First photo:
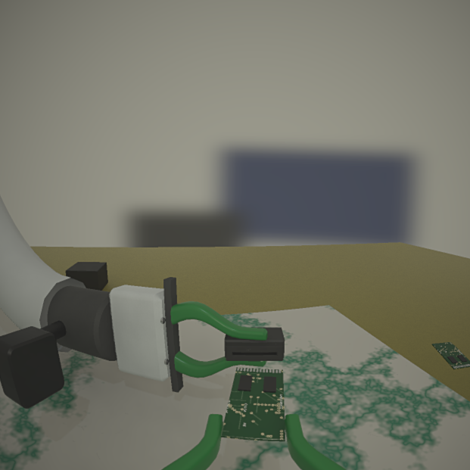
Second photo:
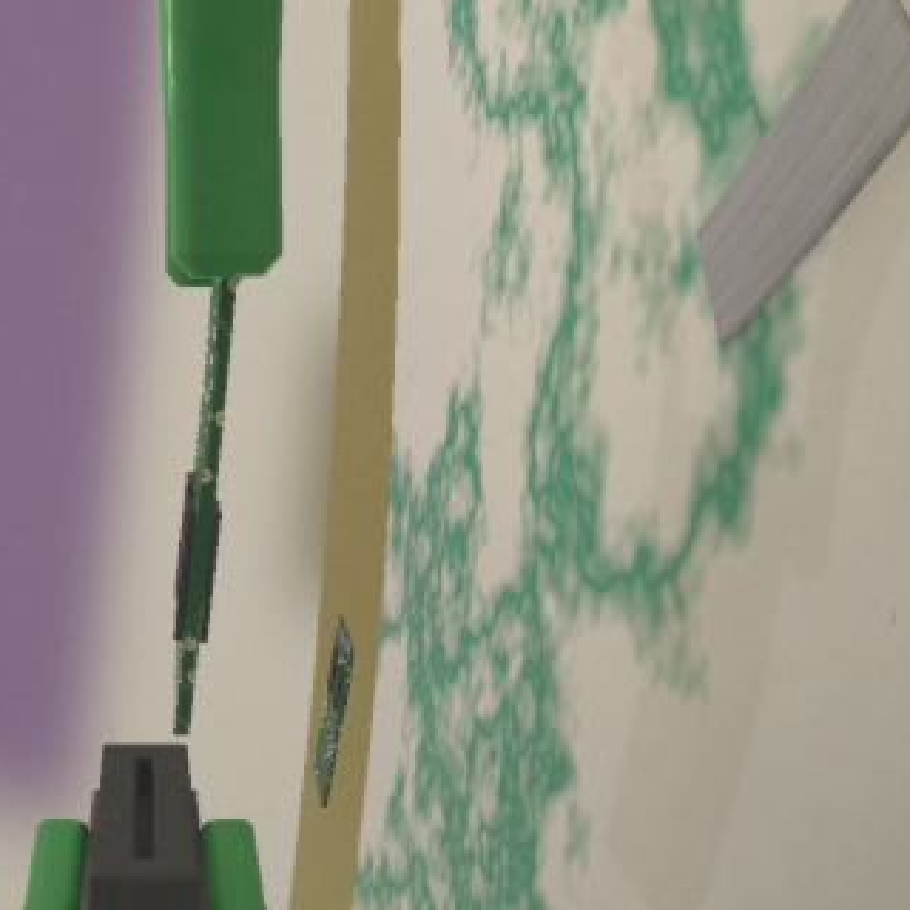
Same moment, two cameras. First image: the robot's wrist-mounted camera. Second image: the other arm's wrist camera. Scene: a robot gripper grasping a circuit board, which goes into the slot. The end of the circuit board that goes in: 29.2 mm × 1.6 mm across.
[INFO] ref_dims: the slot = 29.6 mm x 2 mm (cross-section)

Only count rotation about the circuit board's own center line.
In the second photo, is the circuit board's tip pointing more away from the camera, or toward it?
away

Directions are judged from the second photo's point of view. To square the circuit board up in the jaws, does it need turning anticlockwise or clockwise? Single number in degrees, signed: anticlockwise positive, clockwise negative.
2

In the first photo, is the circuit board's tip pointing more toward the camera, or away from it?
away
